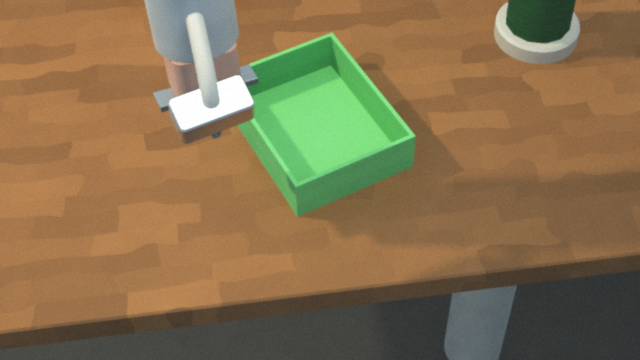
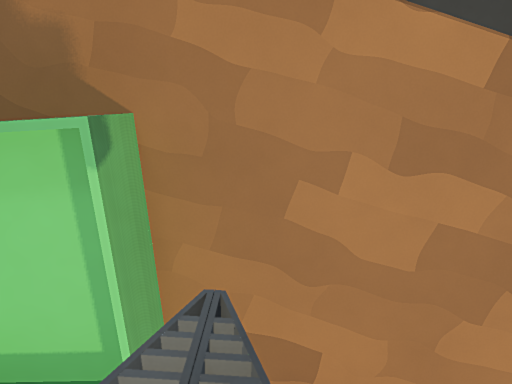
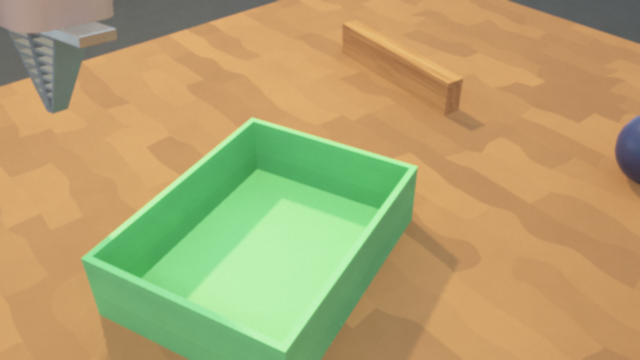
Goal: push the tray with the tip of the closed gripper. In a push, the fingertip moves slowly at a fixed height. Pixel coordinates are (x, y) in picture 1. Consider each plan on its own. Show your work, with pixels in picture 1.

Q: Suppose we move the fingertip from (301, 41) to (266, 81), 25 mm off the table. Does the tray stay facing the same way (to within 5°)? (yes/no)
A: Center of mass: (315, 125)
Looking along the push, its line passes 70 mm right of the center of mass.
Pushing on the right turns it counterclockwise.
Answer: no

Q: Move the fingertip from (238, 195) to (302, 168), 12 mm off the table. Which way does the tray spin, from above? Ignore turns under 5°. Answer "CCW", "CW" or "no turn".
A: Center of mass: (315, 125)
Looking along the push, its line passes 41 mm right of the center of mass.
Pushing on the right turns it counterclockwise.
Answer: CCW

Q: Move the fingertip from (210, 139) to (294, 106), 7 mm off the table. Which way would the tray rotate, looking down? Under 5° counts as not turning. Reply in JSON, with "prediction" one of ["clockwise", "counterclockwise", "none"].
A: Center of mass: (315, 125)
Looking along the push, its line passes 40 mm left of the center of mass.
Pushing on the left turns it clockwise.
Answer: {"prediction": "clockwise"}

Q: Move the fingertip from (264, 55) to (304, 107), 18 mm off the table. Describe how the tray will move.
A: Center of mass: (315, 125)
Looking along the push, its line passes 1 mm left of the center of mass.
That leaves almost no lever to turn it.
Answer: It slides along with almost no turn.

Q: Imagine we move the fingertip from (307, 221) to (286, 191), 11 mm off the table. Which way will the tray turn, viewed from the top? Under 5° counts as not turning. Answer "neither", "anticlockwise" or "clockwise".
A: Center of mass: (315, 125)
Looking along the push, its line passes 63 mm left of the center of mass.
Pushing on the left turns it clockwise.
Answer: clockwise

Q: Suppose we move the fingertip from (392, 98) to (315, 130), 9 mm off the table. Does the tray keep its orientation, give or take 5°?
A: Center of mass: (315, 125)
Looking along the push, its line passes 1 mm left of the center of mass.
That leaves almost no lever to turn it.
Answer: Yes.
